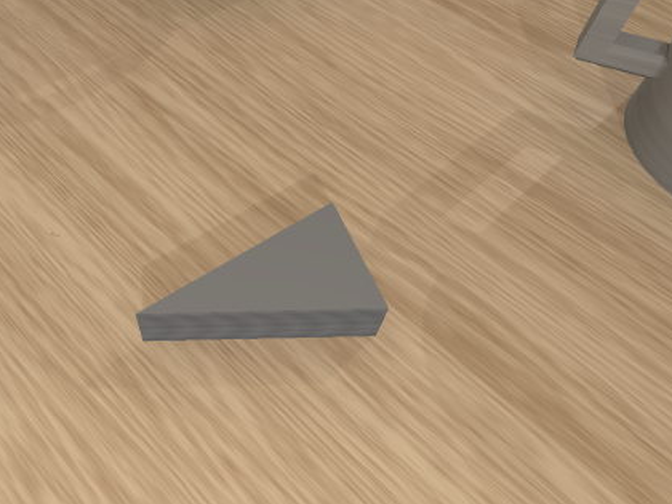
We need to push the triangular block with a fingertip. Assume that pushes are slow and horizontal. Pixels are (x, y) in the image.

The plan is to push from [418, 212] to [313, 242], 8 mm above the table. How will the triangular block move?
It slides, and turns counterclockwise by about 25° (seen from above).
